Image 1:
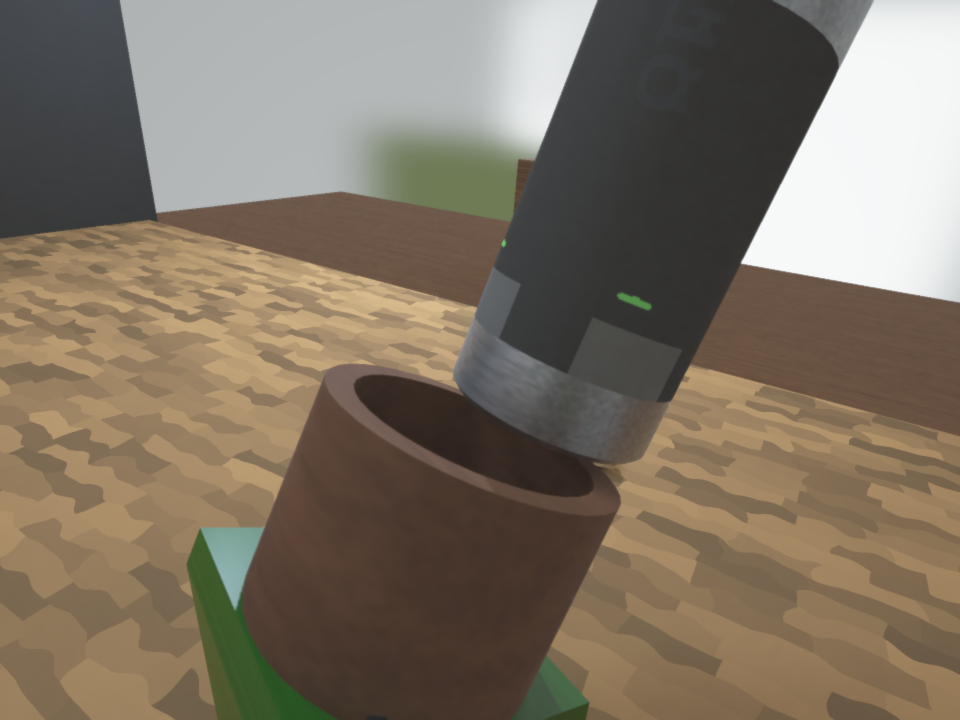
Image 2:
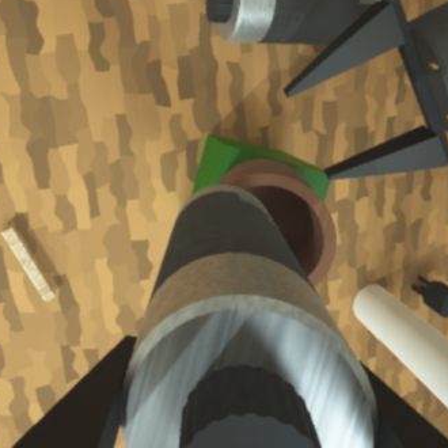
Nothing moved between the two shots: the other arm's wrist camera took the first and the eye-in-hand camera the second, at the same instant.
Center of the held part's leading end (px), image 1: (545, 413)
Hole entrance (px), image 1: (475, 428)
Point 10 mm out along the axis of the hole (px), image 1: (492, 391)
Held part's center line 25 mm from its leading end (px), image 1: (582, 330)
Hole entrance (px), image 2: (267, 237)
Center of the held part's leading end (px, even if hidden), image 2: (222, 232)
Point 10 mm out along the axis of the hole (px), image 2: (268, 244)
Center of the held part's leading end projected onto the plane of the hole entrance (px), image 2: (223, 228)
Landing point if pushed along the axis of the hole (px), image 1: (535, 435)
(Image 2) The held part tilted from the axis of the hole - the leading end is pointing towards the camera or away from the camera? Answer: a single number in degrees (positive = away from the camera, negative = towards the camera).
2
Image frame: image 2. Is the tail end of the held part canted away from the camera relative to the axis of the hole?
No
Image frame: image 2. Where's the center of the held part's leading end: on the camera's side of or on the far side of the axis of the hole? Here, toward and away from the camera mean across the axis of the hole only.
Camera's side
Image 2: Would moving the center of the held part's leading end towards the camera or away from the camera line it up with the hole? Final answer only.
Away
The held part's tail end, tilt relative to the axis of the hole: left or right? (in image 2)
Right
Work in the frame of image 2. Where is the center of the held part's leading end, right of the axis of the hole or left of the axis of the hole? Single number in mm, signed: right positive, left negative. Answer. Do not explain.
-25.4
